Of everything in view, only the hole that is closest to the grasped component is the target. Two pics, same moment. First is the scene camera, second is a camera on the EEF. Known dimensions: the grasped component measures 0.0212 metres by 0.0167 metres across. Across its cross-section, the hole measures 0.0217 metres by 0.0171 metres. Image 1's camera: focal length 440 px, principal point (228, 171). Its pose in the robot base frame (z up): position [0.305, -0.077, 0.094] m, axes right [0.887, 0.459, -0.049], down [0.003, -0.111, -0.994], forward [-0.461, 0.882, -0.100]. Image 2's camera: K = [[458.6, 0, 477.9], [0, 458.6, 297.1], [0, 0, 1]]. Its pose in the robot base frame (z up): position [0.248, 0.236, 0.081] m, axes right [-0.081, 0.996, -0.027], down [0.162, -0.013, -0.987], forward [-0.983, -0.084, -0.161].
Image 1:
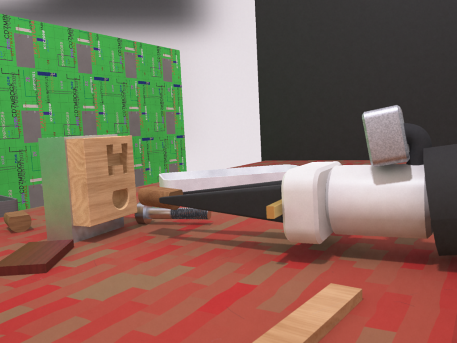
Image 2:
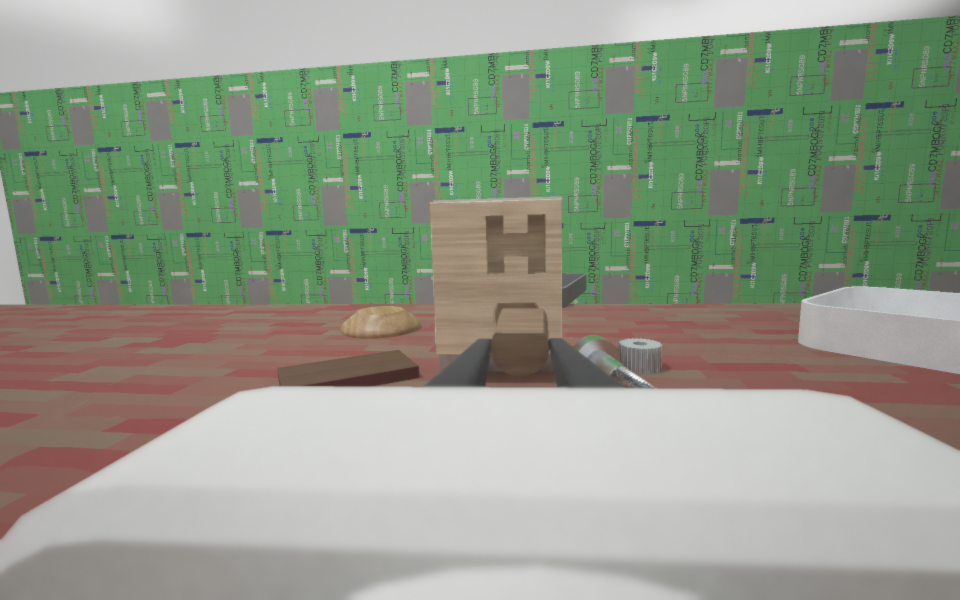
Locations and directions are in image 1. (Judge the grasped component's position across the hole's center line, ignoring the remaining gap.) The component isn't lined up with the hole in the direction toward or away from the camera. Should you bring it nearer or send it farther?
Nearer
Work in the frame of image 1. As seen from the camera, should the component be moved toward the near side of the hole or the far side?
near
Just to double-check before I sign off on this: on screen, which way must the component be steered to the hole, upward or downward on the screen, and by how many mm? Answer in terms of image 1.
Downward, 3.9 mm
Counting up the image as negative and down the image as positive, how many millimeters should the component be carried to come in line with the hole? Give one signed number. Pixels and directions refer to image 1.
+3.9 mm
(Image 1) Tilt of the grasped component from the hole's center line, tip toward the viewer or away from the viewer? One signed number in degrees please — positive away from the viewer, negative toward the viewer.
2.3
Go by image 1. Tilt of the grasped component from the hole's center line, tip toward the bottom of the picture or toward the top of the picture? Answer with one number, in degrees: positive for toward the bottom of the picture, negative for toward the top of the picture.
-4.5
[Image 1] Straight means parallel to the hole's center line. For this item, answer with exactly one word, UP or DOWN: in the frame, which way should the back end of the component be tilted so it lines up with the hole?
UP
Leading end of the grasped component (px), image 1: (146, 193)
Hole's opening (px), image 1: (121, 197)
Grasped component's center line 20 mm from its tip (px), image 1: (163, 196)
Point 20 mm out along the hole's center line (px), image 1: (138, 197)
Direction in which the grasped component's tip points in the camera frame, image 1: [-0.86, -0.08, 0.50]
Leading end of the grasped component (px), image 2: (523, 322)
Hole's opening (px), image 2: (516, 317)
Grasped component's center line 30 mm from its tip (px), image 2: (519, 345)
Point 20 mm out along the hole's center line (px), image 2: (516, 326)
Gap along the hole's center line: 27.2 mm
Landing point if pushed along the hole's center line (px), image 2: (522, 310)
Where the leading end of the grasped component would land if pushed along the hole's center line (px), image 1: (122, 192)
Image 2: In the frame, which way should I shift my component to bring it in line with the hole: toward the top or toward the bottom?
bottom
